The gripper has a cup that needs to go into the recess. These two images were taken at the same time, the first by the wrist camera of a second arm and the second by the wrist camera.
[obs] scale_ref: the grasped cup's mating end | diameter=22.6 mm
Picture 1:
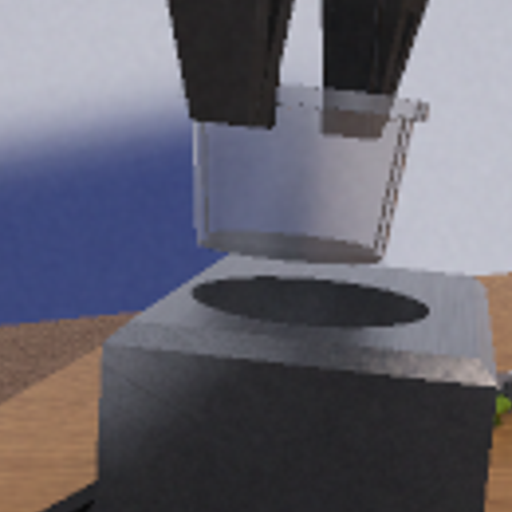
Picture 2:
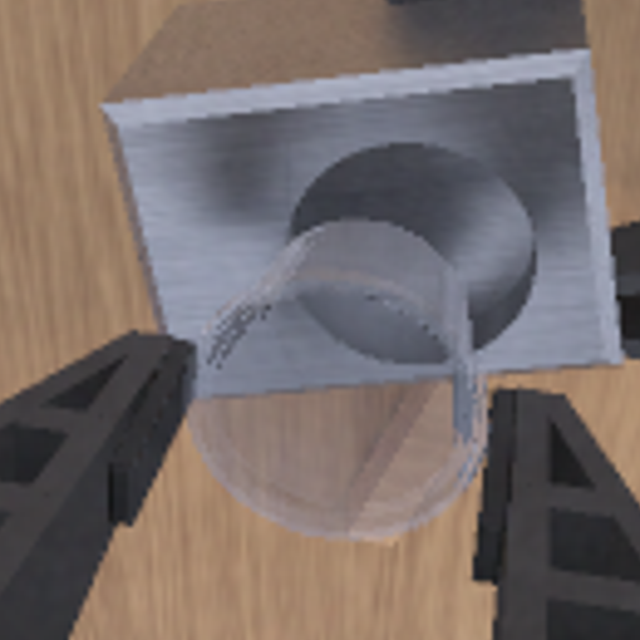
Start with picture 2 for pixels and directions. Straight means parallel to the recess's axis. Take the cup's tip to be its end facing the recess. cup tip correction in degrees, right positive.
-3
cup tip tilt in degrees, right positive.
3
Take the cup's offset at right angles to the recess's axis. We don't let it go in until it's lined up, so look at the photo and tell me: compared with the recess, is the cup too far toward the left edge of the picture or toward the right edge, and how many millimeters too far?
Toward the left edge, 3.9 mm
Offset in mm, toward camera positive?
-5.0 mm
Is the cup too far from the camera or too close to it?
Too far from the camera, by 5.0 mm.
